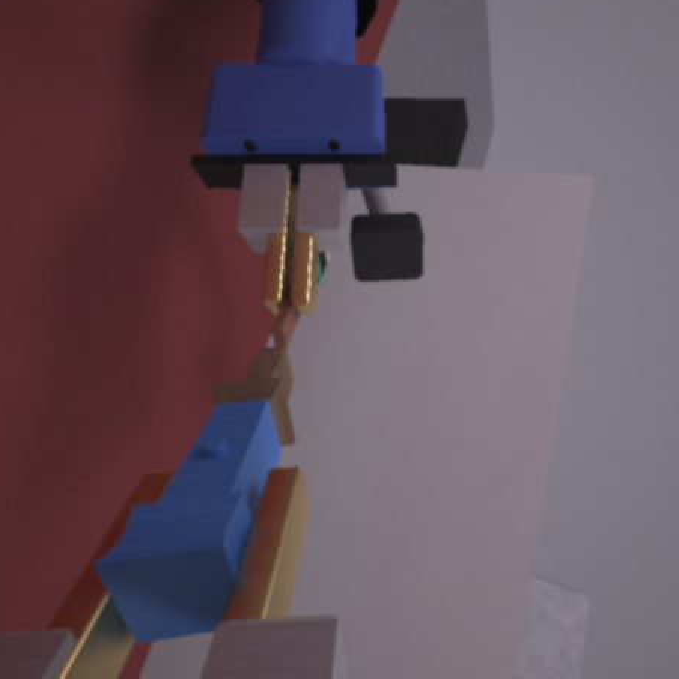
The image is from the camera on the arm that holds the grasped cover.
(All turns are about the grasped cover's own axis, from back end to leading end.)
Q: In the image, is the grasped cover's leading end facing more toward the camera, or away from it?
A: Away
